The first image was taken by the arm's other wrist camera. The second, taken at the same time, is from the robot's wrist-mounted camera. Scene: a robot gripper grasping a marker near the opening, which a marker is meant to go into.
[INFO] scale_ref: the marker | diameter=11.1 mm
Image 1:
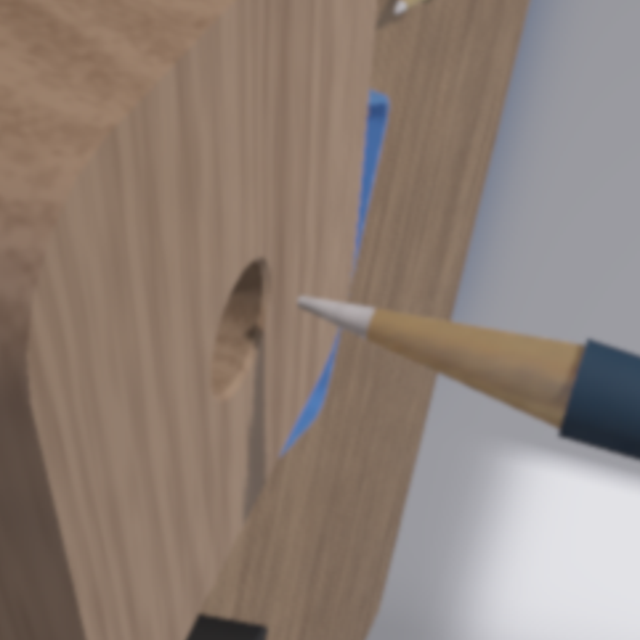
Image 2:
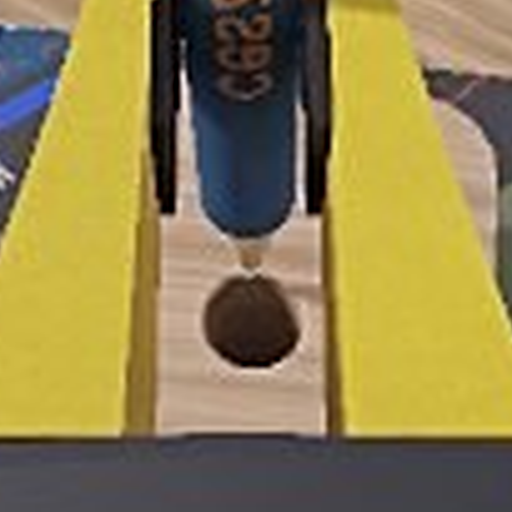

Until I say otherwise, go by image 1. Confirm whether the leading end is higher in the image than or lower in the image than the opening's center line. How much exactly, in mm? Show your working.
Leading end at (299,301), opening at (242,330)
Gap along the axis ≈ 3.2 mm
Pushed straight in, it lands at (261,290)
Its miss has a component of 43.8 px up in the image
Scale that way ≈ 10.46 px/mm
Offset = 43.8 / 10.46 = 4.2 mm
Answer: Higher, 4.2 mm

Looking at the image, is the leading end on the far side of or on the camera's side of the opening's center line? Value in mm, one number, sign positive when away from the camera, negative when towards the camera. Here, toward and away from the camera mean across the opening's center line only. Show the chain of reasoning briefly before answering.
Image 1: leading end at (299,301), opening at (242,330)
Image 2: leading end at (250,275), opening at (254,319)
Let g be the gap along the axis, d the offset away from image 1's camera, and s the offset downward in image 1
s ≈ -4.2 mm
In image 1 it looks 3.7 mm out along the axis: 0.97 g + 0.23 d = 3.7
In image 2 it looks -0.6 mm across the axis (right is positive): 0.78 d + 0.63 s = -0.6
Solving: g = 3.2 mm, d = 2.6 mm
Answer: 2.6
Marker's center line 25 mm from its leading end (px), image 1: (561,383)
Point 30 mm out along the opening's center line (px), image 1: (569,423)
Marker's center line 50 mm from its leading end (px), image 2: (244,97)
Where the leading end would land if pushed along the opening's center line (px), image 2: (250,284)

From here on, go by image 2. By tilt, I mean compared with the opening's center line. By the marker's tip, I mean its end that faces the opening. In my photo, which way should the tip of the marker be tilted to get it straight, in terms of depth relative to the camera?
Toward the camera

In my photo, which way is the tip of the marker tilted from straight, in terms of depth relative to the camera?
Away from the camera

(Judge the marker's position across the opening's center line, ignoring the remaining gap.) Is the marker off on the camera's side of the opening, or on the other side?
the other side

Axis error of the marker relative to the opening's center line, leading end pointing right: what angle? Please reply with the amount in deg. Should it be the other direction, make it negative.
1
